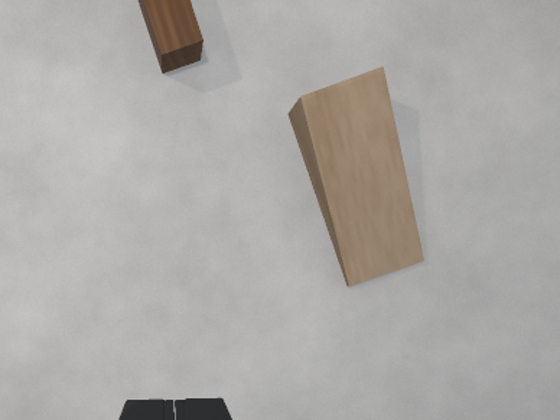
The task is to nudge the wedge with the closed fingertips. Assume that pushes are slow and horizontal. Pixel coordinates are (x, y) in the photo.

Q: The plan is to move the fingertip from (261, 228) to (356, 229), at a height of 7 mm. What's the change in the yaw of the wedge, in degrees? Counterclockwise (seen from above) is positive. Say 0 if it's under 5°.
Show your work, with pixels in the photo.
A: In the photo, it goes mostly right.
The center of mass is at (352, 160).
The push's line passes below the center of mass.
Pushing right, below the center of mass, turns it counterclockwise.
Answer: 26
